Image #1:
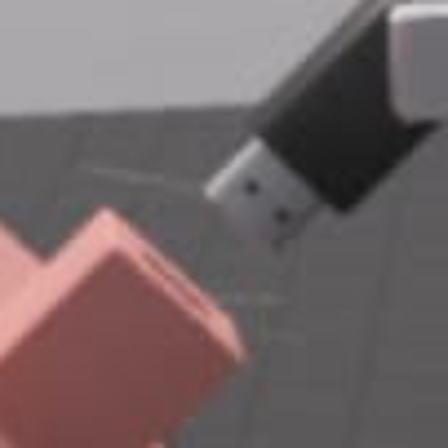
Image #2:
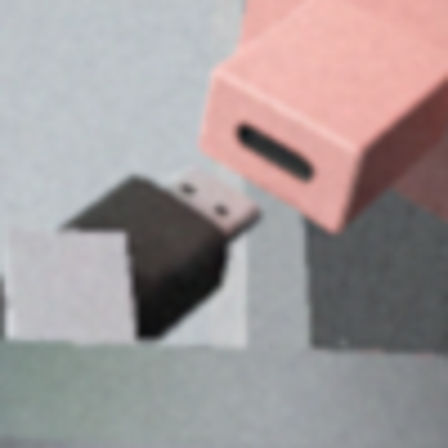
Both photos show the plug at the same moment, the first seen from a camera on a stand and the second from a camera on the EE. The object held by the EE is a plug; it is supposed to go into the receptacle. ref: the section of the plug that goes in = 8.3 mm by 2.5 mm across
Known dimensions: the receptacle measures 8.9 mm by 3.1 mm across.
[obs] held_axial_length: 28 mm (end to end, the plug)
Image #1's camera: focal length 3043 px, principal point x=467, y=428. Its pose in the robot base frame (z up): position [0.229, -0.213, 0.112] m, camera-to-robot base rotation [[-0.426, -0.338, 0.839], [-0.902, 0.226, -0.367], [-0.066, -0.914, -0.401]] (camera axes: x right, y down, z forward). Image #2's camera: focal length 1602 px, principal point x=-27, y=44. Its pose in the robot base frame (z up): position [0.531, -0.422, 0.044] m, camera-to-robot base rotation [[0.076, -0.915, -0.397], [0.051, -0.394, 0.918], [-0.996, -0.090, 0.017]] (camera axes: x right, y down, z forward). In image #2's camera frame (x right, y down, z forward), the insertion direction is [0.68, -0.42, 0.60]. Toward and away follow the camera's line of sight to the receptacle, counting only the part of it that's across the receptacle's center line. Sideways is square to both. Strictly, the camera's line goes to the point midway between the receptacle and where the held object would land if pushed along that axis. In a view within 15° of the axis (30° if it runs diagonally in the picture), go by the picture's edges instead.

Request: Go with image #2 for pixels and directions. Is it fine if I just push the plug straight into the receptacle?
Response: Yes. It's lined up and straight, so slide it straight in.
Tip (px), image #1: x=238, y=223
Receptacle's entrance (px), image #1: x=176, y=284
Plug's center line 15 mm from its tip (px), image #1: x=360, y=102
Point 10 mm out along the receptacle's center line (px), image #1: x=257, y=205
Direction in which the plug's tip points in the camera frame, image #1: [-0.71, 0.69, 0.14]
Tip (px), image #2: x=225, y=192
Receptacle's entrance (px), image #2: x=274, y=152
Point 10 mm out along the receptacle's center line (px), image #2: x=209, y=204
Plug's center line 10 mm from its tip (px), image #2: x=154, y=247
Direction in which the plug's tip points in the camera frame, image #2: [0.69, -0.41, 0.60]
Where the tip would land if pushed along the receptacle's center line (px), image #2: x=274, y=152
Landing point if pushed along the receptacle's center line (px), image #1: x=176, y=284
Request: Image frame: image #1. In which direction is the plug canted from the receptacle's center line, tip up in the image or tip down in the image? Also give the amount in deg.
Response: Down, 1°
